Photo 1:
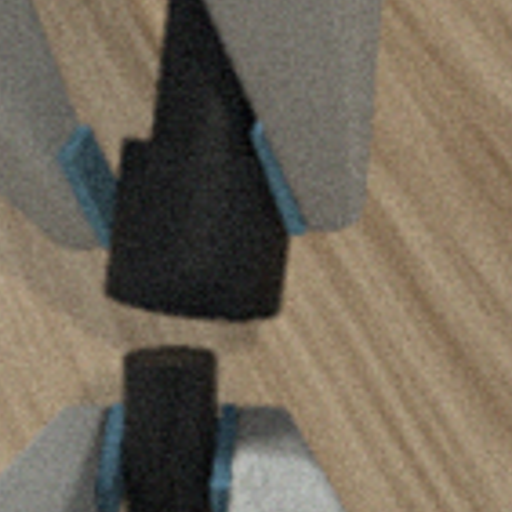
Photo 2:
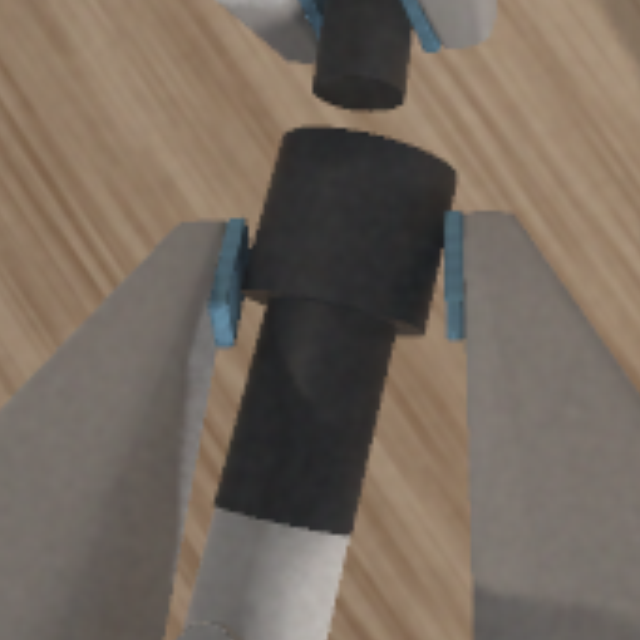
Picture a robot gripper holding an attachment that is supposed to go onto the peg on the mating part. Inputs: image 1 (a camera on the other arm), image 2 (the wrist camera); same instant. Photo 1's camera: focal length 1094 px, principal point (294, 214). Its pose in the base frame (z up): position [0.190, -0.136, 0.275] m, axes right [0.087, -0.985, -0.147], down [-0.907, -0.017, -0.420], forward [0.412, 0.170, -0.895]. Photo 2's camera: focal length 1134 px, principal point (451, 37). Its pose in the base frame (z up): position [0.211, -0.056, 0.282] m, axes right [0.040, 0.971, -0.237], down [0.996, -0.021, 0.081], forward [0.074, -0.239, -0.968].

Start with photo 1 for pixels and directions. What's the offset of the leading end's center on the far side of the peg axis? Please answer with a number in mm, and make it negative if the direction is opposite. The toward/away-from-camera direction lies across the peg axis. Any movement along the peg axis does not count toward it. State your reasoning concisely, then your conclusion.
Photo 1: leading end at (192, 302), peg at (169, 355)
Photo 2: leading end at (370, 157), peg at (358, 94)
Let g be the gap along the axis, d the offset away from photo 1's camera, and s the offset to the right in photo 1
s ≈ 2.9 mm
In photo 1 it looks 6.6 mm out along the axis: 0.97 g + 0.23 d = 6.6
In photo 2 it looks 2.5 mm across the axis (right is positive): 0.59 d - 0.81 s = 2.5
Solving: g = 4.9 mm, d = 8.2 mm
=> 8.2
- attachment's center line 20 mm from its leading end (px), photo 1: (212, 146)
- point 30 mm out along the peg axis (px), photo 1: (166, 104)
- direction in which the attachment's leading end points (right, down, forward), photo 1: [-0.14, 0.99, 0.08]
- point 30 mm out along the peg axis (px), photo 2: (325, 346)
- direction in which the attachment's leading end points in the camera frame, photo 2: [0.20, -0.91, 0.36]
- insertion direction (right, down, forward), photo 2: [0.09, -0.90, 0.43]
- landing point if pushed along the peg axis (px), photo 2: (374, 121)
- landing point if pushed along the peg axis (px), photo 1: (192, 340)
